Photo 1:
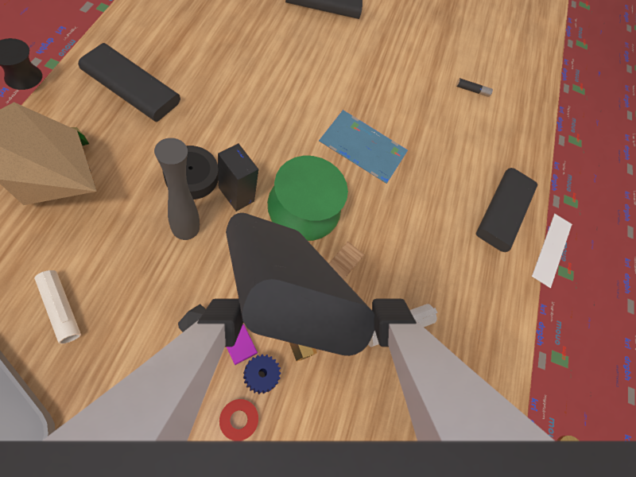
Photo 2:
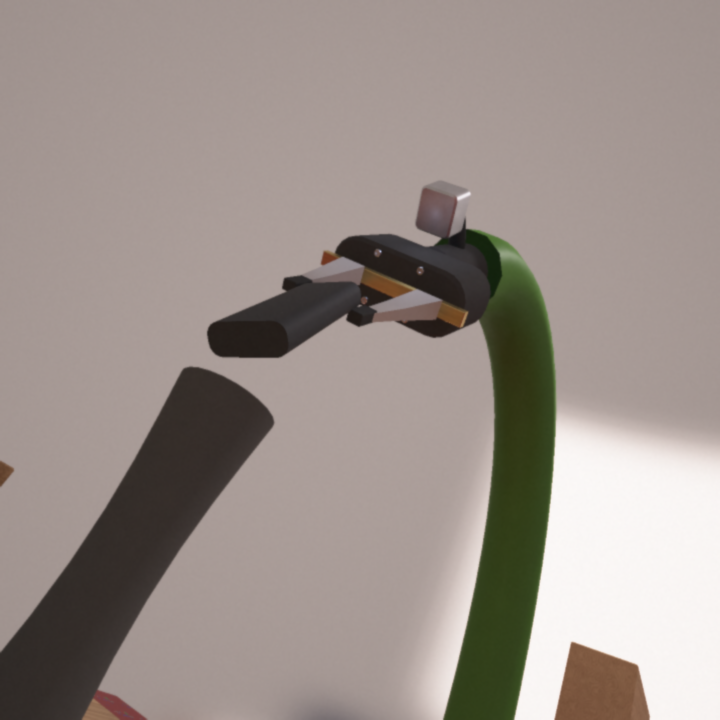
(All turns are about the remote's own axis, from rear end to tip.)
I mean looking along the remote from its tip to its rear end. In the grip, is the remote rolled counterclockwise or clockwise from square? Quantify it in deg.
Counterclockwise, 22°
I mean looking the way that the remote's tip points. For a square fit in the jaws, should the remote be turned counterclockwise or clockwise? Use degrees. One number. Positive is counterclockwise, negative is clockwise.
22
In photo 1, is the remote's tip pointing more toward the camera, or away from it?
Away
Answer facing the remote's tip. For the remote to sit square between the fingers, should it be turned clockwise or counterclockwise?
Clockwise
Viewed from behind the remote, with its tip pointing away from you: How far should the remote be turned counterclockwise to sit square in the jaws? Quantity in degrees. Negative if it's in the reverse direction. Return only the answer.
22
